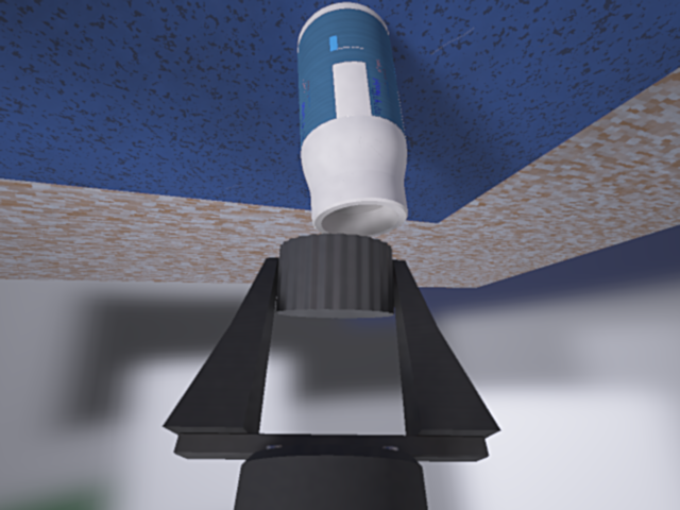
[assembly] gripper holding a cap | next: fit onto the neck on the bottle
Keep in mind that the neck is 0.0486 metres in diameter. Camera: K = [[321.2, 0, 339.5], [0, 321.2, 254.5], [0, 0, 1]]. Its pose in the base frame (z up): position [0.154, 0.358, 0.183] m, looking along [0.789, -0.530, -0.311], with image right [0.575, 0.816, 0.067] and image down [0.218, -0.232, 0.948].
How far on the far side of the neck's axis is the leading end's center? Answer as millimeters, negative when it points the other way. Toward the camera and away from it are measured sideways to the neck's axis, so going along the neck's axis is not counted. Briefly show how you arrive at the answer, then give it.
Leading end at (336, 250), neck at (359, 222)
Gap along the axis ≈ 15.3 mm
Pushed straight on, it lands at (334, 221)
Its miss has a component of 2.7 px toward the camera
Scale that way ≈ 0.8 px/mm
Offset = 2.7 / 0.8 = 3.4 mm
So: -3.4
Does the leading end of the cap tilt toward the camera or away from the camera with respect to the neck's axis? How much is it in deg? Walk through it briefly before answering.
If it were straight, the cap would be seen about 71° from end-on
It's seen about 75° from end-on
Its back end leans 75 - 71 = 4° away from the camera, so its leading end points toward the camera
So: Toward, 4°
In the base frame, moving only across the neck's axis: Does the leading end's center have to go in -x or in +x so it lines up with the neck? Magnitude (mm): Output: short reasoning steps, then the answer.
Move right ≈ 13.0 mm, along [0.53, 0.85, 0.00]
Move away from the camera ≈ 3.4 mm, along [0.85, -0.53, 0.00]
x: 13.0 × 0.53 + 3.4 × 0.85 = 9.8 mm
So: +x, 9.8 mm
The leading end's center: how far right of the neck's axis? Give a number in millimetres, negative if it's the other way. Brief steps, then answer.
Leading end at (336, 250), neck at (359, 222)
Gap along the axis ≈ 15.3 mm
Pushed straight on, it lands at (334, 221)
Its miss has a component of 25.6 px left
Scale that way ≈ 1.97 px/mm
Offset = 25.6 / 1.97 = 13.0 mm
So: -13.0
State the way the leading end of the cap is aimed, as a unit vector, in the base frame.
[-0.01, 0.10, -0.99]
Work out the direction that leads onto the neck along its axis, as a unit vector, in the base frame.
[0.00, 0.00, -1.00]
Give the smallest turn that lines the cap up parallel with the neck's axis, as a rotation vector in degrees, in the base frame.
[-6, 0, 0]
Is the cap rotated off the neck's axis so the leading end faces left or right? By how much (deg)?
Right, 5°
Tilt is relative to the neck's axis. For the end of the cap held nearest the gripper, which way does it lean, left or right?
left
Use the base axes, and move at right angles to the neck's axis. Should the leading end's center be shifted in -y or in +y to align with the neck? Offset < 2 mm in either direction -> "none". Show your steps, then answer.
Move right ≈ 13.0 mm, along [0.53, 0.85, 0.00]
Move away from the camera ≈ 3.4 mm, along [0.85, -0.53, 0.00]
y: 13.0 × 0.85 + 3.4 × -0.53 = 9.2 mm
So: +y
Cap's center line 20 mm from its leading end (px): (335, 291)
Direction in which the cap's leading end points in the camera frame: [0.01, -0.97, 0.25]
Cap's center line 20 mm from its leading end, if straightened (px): (338, 290)
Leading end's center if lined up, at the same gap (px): (362, 250)
